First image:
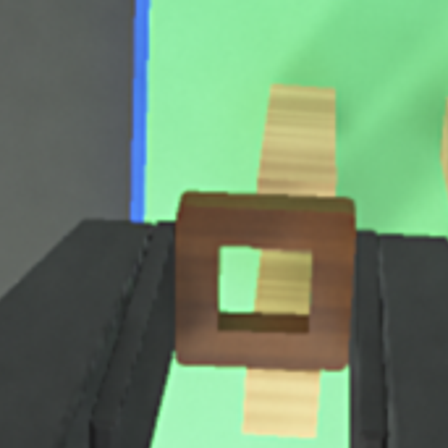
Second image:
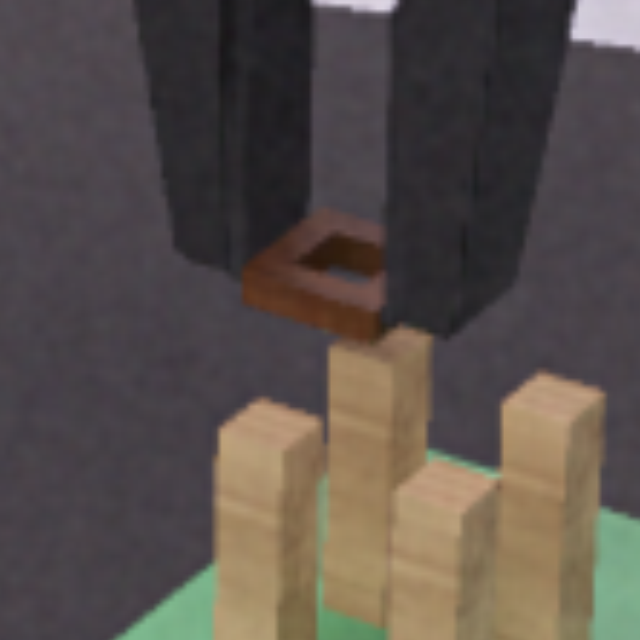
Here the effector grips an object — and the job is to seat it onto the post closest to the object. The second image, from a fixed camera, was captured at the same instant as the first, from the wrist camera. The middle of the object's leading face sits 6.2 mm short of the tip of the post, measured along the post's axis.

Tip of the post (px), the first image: [294, 217]
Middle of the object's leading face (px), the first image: [265, 272]
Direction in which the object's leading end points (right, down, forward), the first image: [-0.04, -0.38, 0.92]
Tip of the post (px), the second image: [380, 340]
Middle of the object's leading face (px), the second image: [347, 294]
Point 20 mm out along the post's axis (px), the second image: [386, 169]
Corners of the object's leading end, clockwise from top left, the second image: [239, 304], [320, 241], [453, 283], [374, 348]
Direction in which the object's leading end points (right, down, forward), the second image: [-0.07, 0.90, 0.42]
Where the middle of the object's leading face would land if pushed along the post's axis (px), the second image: [345, 347]
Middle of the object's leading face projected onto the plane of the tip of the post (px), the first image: [268, 245]

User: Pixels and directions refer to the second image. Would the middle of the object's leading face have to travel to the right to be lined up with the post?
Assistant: Yes

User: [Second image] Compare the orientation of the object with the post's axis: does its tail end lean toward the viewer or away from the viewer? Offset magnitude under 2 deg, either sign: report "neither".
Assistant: neither

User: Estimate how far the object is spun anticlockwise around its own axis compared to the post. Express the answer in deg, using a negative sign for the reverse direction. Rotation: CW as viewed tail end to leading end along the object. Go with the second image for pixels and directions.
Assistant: +1

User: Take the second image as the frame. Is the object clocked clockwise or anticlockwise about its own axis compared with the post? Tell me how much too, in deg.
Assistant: 1 deg anticlockwise

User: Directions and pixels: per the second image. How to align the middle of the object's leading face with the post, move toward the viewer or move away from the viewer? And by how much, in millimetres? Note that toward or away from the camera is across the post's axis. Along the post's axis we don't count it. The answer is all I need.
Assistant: 2 mm away

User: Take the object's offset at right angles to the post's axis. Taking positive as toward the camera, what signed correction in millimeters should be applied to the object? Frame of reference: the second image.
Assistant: -2 mm

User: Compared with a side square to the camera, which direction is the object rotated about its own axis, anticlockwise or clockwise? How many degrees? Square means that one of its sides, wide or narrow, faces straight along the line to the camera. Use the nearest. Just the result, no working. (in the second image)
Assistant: 30 deg clockwise
